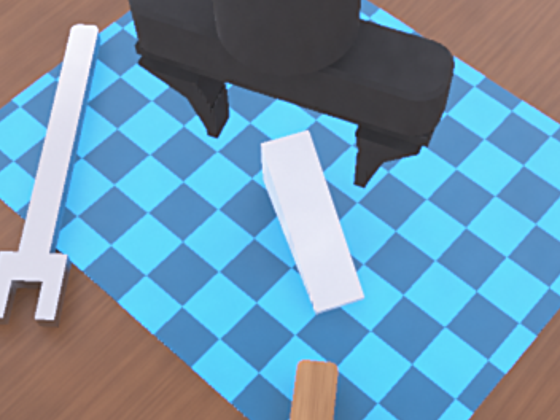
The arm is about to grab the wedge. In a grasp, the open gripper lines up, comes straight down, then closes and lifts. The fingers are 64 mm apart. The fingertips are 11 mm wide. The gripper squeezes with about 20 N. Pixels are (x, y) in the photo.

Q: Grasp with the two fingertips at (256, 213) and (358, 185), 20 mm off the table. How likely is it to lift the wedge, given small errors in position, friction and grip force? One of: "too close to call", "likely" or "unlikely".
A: likely
